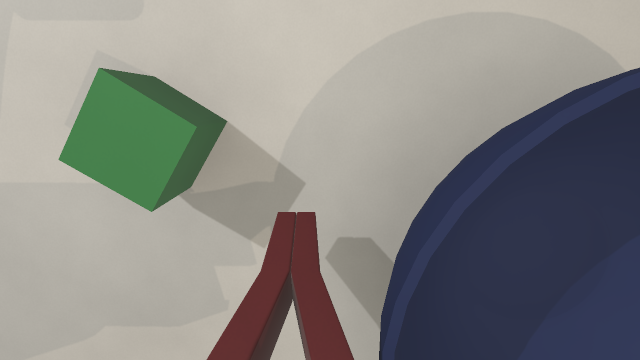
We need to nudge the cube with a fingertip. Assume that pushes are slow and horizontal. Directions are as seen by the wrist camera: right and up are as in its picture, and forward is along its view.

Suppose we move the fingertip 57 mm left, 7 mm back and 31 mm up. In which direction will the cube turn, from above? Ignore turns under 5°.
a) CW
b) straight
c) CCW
a
